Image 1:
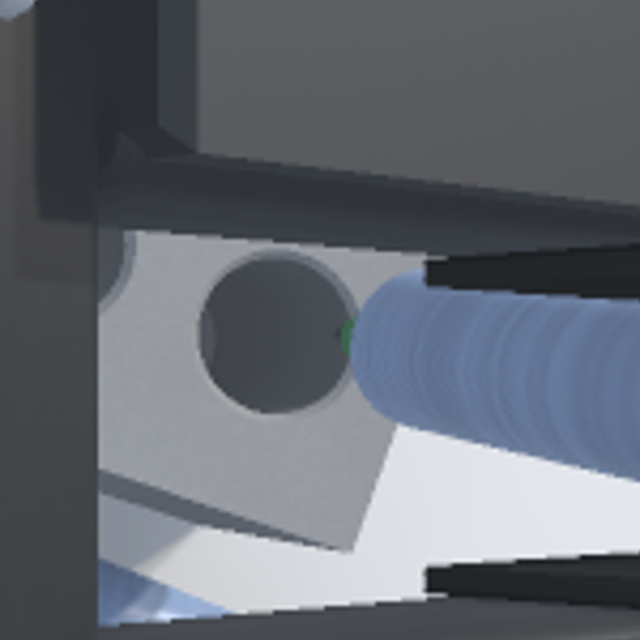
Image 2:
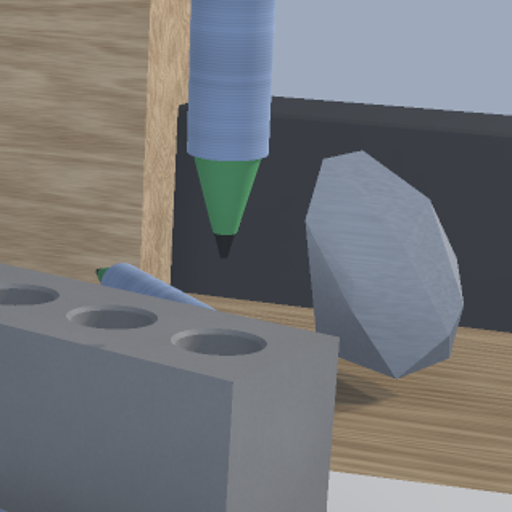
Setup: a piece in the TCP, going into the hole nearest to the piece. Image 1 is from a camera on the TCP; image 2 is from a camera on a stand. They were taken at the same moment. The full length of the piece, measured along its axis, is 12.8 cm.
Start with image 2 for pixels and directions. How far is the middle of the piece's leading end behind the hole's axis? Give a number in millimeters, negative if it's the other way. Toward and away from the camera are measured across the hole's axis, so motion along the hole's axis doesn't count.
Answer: 0.0

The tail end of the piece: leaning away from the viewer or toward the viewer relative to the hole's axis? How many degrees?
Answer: toward, 4°

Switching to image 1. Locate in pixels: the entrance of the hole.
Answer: (279, 336)

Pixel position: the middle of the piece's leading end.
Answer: (341, 334)

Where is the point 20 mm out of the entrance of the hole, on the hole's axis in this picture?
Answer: (360, 334)

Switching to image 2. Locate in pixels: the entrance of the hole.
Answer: (218, 341)

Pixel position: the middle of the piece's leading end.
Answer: (223, 257)

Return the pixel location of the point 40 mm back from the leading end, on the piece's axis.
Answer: (232, 30)

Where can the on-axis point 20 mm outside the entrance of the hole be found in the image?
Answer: (224, 233)

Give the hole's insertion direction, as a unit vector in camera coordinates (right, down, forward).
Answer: [-0.05, 0.97, 0.25]

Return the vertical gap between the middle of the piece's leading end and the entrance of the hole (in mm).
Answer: 15.5 mm

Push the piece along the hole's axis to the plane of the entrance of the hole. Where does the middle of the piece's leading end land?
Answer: (219, 341)

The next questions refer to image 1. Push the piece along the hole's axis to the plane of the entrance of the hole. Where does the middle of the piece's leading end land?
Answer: (280, 335)
